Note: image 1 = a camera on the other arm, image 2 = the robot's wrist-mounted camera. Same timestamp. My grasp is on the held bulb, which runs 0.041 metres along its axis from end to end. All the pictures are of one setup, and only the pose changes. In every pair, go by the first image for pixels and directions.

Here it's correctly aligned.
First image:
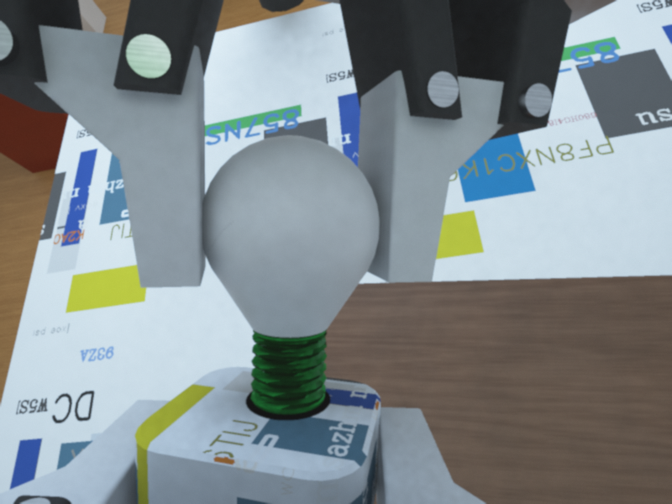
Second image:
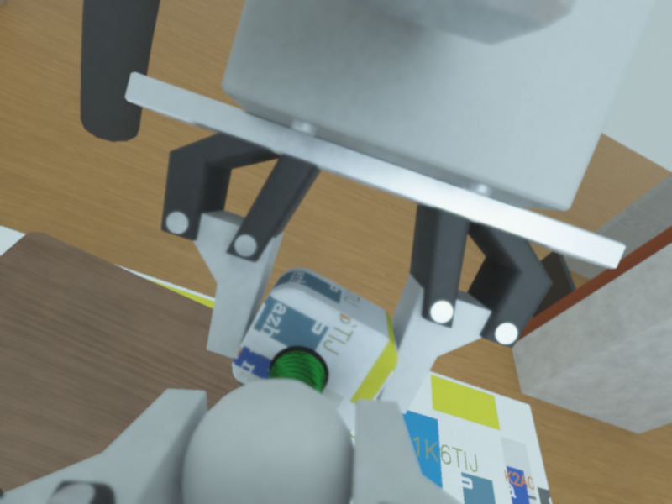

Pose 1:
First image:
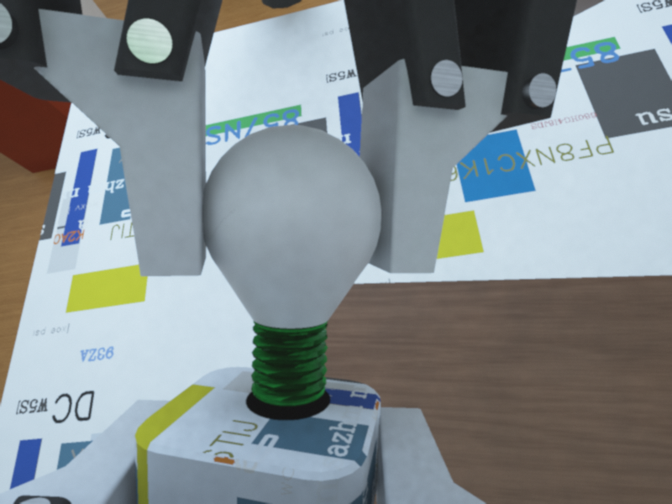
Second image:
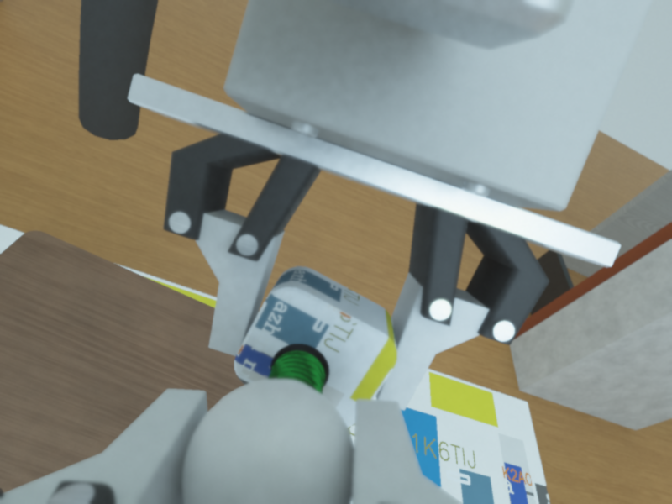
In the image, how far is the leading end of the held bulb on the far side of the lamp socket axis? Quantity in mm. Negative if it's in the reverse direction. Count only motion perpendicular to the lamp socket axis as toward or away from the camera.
0

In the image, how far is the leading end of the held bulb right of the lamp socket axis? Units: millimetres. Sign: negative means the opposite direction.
0

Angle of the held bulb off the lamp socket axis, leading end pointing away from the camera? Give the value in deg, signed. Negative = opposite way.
0
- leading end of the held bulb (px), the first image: (289, 389)

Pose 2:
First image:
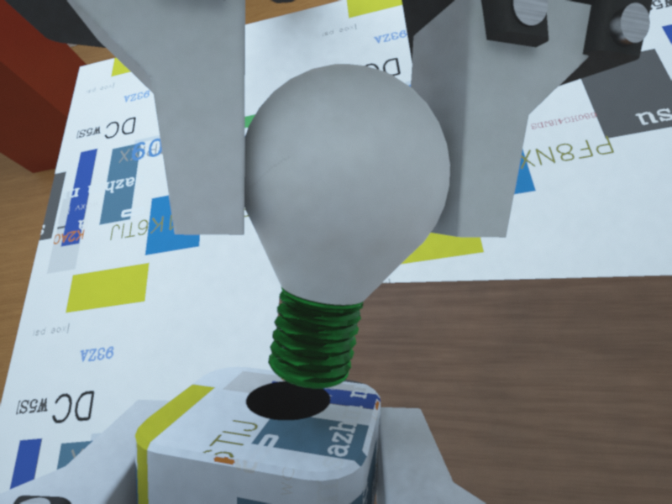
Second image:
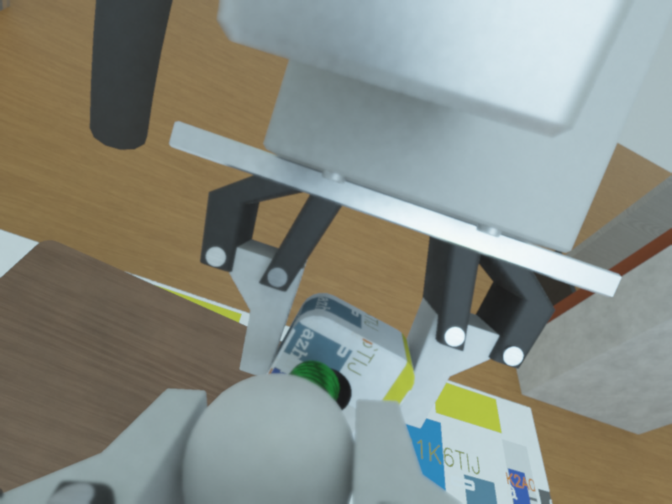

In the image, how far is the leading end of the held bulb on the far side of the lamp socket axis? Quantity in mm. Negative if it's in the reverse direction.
-6

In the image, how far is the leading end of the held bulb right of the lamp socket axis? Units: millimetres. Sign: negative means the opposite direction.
3

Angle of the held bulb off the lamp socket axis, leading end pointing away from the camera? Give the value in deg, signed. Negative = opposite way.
6
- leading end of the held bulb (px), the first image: (308, 367)
